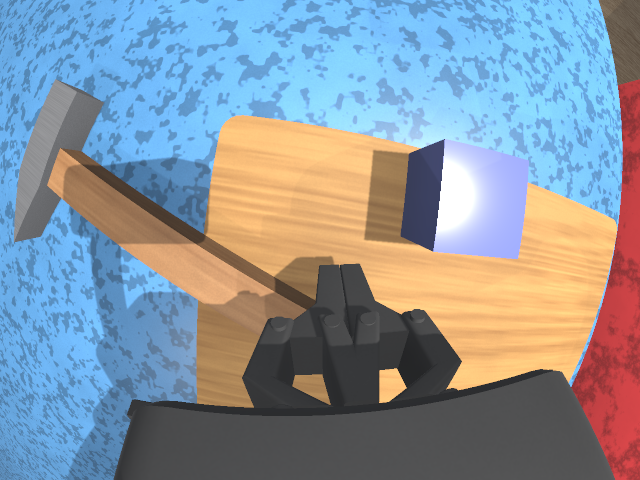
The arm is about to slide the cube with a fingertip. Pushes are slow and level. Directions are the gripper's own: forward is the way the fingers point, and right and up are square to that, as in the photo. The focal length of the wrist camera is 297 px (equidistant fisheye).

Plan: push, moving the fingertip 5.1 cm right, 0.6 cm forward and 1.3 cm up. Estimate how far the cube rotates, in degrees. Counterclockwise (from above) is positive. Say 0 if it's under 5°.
7
